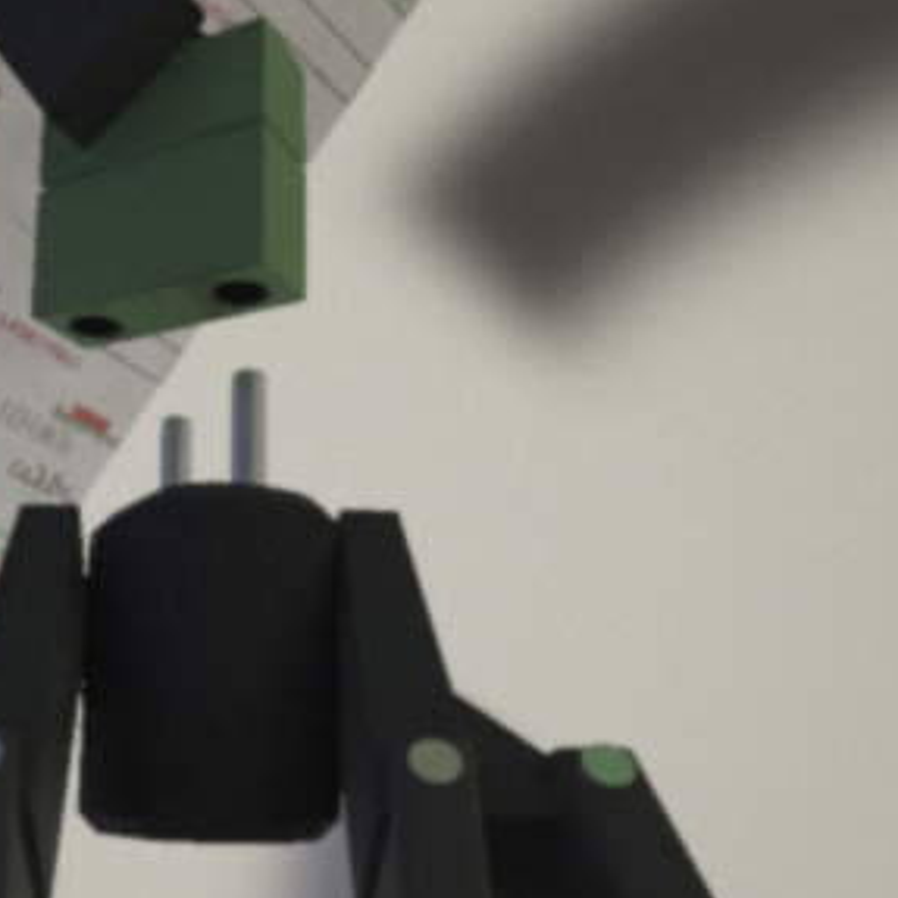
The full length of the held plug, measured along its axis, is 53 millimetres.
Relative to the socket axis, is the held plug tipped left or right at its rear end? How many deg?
0 degrees
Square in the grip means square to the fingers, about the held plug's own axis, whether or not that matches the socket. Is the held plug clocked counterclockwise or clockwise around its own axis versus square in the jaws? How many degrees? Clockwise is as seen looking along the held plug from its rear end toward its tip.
clockwise, 28 degrees
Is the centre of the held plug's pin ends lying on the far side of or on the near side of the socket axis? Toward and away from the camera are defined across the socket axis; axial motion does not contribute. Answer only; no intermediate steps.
far side
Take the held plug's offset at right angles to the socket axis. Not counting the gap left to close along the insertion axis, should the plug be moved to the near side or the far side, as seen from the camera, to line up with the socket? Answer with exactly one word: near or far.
near
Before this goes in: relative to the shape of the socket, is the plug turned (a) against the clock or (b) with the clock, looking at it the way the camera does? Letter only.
a
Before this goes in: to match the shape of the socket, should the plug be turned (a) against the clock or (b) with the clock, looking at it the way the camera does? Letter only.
b
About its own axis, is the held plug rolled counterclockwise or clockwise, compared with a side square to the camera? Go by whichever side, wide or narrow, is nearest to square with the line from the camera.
clockwise
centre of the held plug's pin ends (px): [211, 397]
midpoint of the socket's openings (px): [165, 311]
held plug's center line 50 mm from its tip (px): [204, 807]
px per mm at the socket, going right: 9.0
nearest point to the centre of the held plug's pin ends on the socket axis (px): [164, 342]
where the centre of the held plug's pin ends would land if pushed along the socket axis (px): [211, 369]
